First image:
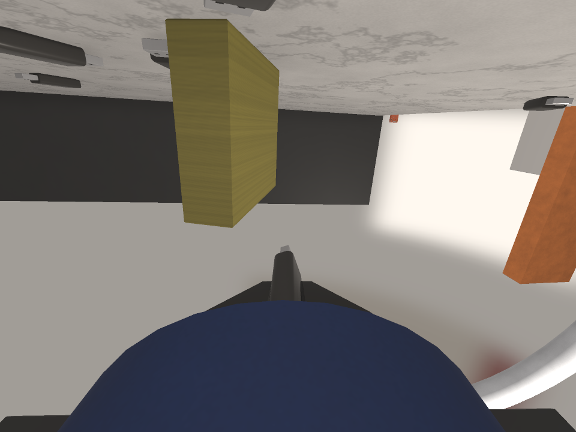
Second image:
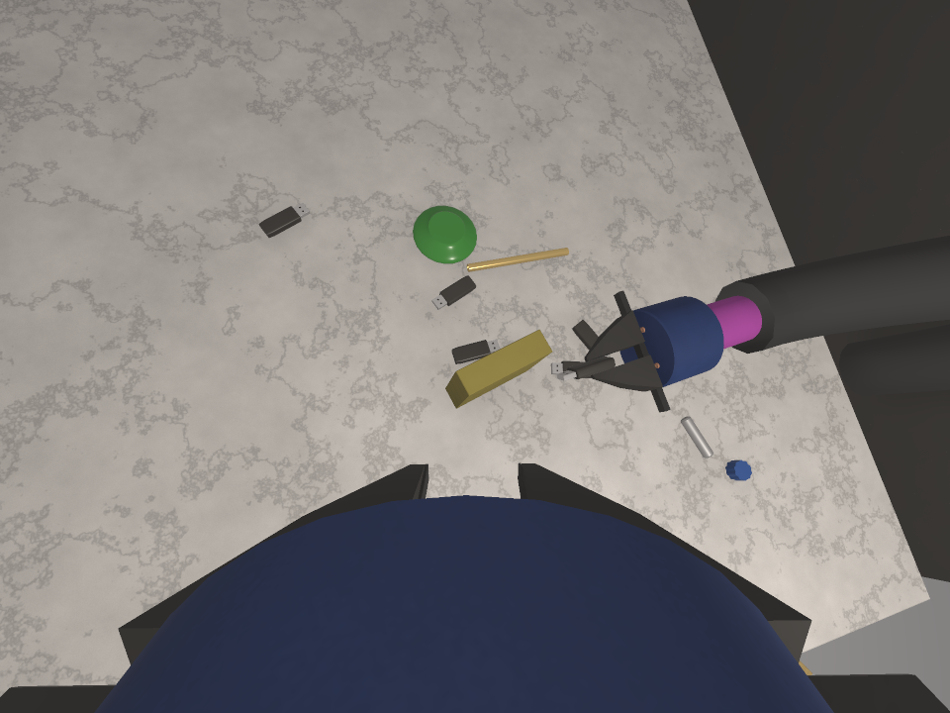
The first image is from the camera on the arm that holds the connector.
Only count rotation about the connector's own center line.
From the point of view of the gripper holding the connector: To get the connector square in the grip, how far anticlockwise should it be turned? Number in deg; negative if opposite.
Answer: -18

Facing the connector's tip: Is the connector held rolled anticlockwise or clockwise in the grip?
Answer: clockwise

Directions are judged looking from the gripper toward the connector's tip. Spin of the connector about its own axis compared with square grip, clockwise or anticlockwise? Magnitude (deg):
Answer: 18° anticlockwise

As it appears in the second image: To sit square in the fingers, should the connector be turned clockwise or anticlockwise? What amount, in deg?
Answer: 18° anticlockwise
